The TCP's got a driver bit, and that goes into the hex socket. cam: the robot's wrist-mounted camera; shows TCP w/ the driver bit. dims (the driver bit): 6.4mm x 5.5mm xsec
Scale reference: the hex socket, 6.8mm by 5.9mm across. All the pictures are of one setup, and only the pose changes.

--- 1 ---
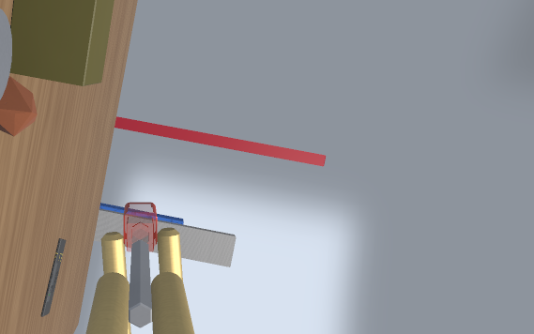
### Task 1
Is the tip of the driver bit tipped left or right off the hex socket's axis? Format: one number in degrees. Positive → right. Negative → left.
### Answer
0
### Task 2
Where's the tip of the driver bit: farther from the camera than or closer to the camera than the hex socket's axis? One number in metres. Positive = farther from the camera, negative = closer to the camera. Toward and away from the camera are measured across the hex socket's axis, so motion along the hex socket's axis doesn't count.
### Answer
0.000
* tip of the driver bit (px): x=140, y=248

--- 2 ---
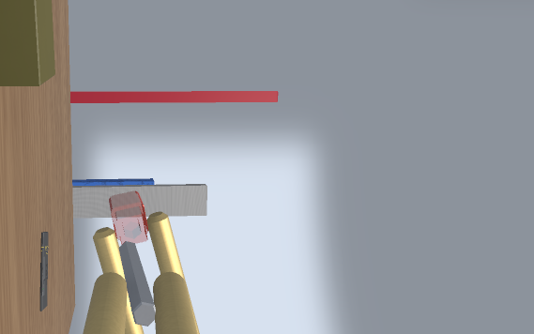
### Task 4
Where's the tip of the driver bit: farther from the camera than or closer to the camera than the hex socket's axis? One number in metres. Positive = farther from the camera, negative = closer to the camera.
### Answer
0.001
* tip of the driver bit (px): x=127, y=249

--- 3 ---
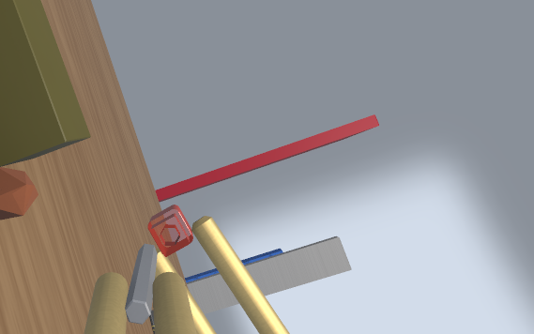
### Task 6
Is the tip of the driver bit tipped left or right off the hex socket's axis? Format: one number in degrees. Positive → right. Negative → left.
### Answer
-1
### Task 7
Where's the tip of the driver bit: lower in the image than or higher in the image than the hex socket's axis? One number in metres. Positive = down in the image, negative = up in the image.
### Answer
0.005
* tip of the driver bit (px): x=148, y=252

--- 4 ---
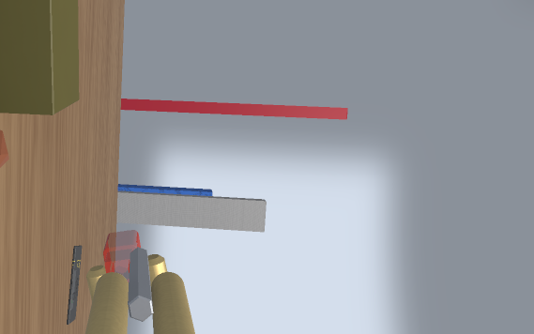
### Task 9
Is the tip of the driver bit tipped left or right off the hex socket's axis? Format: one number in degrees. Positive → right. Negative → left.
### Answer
-1
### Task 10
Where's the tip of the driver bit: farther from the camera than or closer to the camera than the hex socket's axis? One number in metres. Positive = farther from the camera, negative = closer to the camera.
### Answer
-0.010
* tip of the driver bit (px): x=139, y=255

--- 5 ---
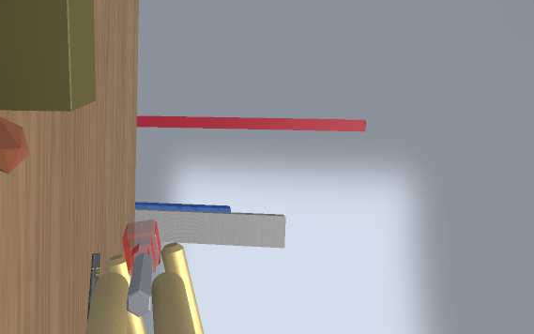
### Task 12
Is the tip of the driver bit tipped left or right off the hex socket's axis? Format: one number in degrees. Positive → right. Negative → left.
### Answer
0
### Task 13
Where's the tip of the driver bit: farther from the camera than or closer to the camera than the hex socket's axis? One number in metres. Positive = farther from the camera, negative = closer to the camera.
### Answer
-0.003
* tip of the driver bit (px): x=144, y=261
